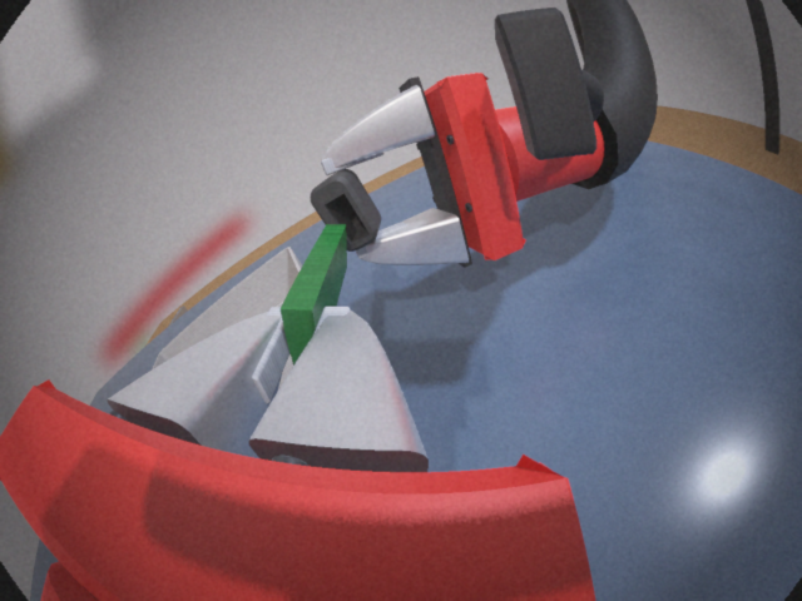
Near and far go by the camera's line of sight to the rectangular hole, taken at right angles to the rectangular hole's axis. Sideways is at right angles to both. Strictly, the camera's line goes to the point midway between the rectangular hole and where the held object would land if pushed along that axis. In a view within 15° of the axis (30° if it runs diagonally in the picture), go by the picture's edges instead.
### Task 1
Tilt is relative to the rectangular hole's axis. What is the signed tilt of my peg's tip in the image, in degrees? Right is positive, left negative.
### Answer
-2°
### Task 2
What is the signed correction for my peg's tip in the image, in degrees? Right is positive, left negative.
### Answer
2°
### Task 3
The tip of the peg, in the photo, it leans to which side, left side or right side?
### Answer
left
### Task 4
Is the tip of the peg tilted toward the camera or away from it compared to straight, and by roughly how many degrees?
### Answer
Away from the camera, 2°
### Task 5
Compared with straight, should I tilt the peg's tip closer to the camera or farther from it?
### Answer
Closer to the camera.
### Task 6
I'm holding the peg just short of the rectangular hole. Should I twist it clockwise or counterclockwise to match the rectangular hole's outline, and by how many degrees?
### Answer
Counterclockwise, 31 degrees.
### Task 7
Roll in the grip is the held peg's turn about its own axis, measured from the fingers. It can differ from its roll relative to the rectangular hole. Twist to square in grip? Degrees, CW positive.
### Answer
-5°
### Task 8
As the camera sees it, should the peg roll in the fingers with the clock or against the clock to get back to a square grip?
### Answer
against the clock
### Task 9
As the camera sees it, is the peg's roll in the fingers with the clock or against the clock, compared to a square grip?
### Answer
with the clock
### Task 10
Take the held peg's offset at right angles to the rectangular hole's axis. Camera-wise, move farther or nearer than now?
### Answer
Nearer
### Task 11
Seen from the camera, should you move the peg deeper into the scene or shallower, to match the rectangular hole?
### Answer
Shallower
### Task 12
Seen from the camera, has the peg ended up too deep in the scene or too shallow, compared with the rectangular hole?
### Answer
Too deep
